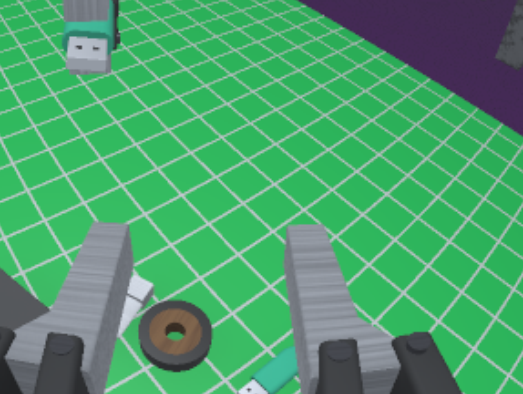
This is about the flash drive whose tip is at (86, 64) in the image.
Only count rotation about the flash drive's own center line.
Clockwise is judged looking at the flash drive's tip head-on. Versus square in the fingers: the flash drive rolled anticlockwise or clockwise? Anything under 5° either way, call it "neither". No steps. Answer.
Clockwise
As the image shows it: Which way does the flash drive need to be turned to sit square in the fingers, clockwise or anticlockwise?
Anticlockwise
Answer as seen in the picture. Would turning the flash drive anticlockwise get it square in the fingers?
Yes
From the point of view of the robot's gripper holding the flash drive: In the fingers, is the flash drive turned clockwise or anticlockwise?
Anticlockwise
